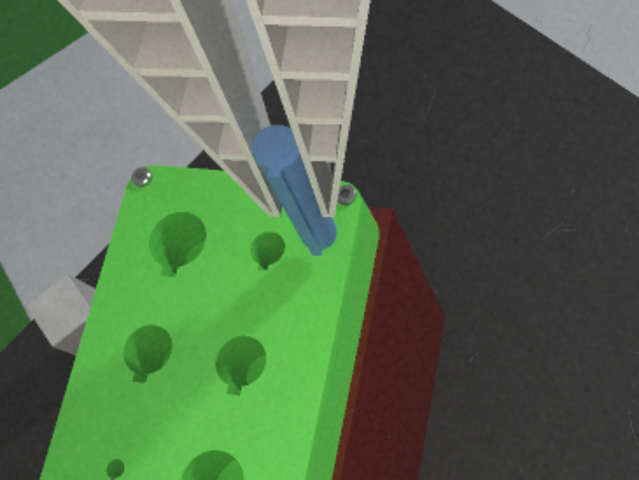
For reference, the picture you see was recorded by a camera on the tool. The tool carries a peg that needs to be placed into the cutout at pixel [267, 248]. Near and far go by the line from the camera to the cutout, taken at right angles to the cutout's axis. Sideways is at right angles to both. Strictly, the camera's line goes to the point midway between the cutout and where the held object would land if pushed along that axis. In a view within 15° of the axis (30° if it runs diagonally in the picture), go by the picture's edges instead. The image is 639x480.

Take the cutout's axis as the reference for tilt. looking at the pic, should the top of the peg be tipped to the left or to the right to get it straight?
left

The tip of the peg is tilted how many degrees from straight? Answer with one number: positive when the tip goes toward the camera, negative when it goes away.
-6°

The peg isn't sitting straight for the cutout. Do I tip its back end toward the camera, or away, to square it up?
Away

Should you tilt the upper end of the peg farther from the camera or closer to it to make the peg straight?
farther

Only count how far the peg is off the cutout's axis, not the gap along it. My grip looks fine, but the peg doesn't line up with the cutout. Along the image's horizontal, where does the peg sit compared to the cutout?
To the right of it.

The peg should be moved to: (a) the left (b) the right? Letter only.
a

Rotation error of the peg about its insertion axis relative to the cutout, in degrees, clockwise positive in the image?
-9
